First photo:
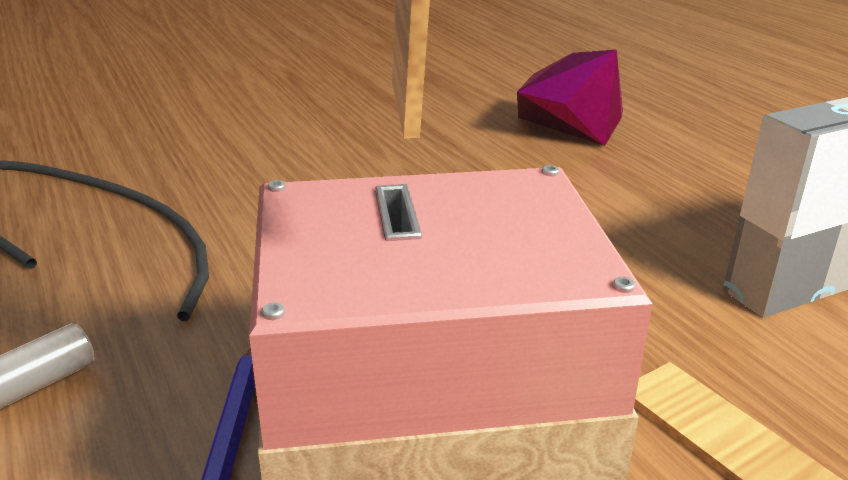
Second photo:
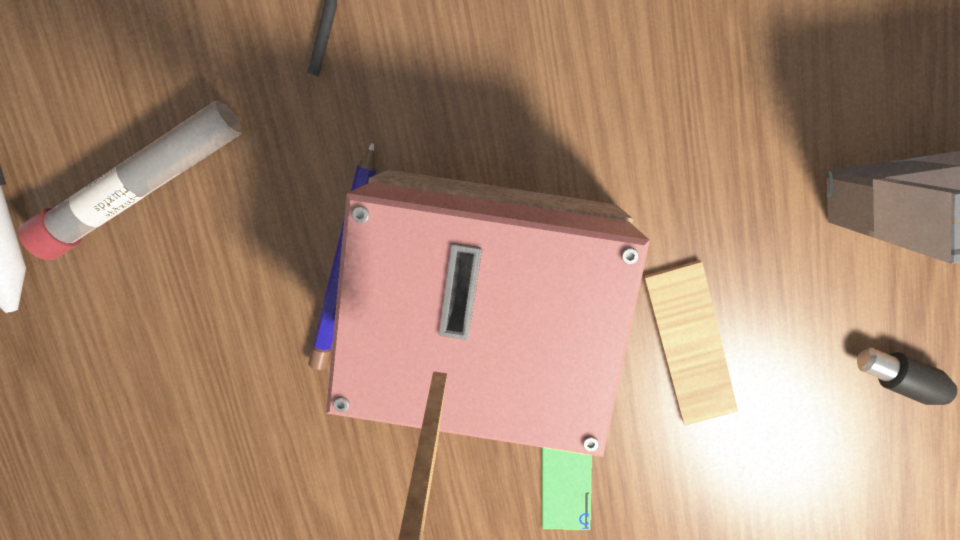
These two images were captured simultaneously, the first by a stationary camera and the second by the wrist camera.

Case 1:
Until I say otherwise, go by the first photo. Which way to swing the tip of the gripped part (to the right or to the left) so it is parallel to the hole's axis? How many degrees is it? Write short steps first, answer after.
Tip at (405, 110)
20 mm back along its center line: (409, 31)
If it were straight, that would be at (404, 25)
The difference has a component of 4.6 px to the right
At about 4.51 px/mm, that's 4.6 / 4.51 = 1.0 mm
Its back end leans asin(1.0 / 20) = 3° that way, so its tip points to the left
Final answer: right, 3°

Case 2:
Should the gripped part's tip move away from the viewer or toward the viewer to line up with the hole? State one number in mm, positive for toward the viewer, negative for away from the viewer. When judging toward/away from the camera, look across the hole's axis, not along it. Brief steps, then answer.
The first photo: tip at (405, 110), hole at (397, 208)
The second photo: tip at (435, 410), hole at (459, 293)
Let g be the gap along the axis, d the offset away from the first photo's camera, and s the offset to the right in the first photo
s ≈ 2.2 mm
In the first photo it looks 23.1 mm out along the axis: 0.88 g + 0.47 d = 23.1
In the second photo it looks 31.5 mm out along the axis: 0.29 g - 0.96 d - 0.03 s = 31.5
Solving: g = 37.7 mm, d = -21.5 mm
Final answer: -21.5

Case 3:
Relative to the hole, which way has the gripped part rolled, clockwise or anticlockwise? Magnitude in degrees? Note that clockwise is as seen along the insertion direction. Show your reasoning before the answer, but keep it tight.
Across its tip, its midline runs from (397, 110) to (412, 109)
Matched to the hole, that would run from (397, 110) to (412, 109)
So it's rolled about 0°
Final answer: 0°

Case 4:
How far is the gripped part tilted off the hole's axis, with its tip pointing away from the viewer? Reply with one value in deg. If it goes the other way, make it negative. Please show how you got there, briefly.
If it were straight, the gripped part would be seen about 69° from end-on
It's seen about 59° from end-on
Its back end leans 69 - 59 = 10° toward the viewer, so its tip points away from the viewer
Final answer: 10
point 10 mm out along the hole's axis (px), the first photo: (397, 176)
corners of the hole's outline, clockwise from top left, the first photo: (383, 187), (401, 186), (412, 230), (392, 231)
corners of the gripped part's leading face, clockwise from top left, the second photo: (433, 370), (447, 372), (437, 447), (423, 445)
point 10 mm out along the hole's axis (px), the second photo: (456, 302)
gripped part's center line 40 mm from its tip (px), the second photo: (413, 530)
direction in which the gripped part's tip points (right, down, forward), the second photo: [0.04, -0.40, 0.91]
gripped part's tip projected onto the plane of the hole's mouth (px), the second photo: (449, 356)
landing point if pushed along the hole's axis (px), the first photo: (405, 247)
